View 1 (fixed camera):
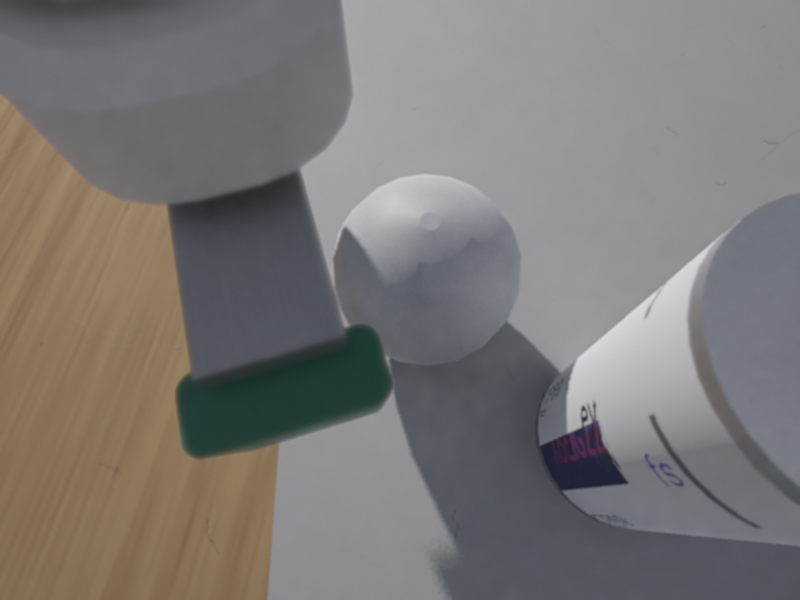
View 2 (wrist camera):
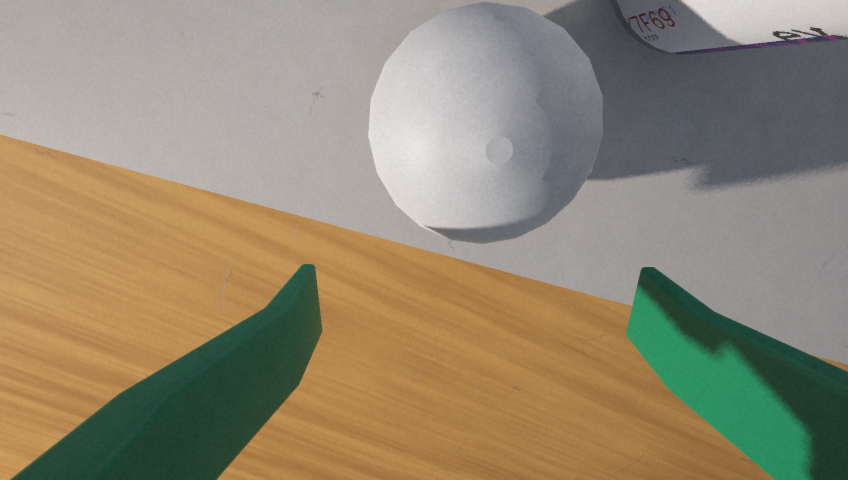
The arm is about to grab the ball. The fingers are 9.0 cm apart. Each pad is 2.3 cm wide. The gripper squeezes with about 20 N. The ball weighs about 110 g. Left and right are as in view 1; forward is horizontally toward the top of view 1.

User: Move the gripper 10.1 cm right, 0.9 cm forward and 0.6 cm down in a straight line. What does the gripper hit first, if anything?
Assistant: The can
